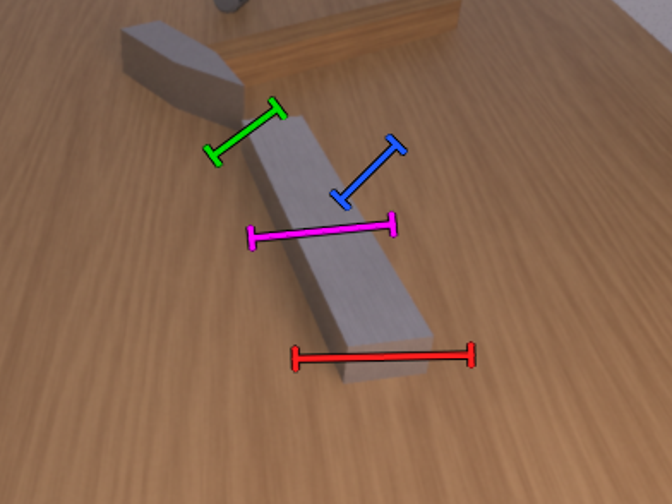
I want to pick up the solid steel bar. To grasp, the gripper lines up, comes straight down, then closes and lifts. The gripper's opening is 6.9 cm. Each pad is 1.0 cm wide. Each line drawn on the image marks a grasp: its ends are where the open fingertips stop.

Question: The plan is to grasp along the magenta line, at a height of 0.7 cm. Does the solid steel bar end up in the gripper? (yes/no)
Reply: yes
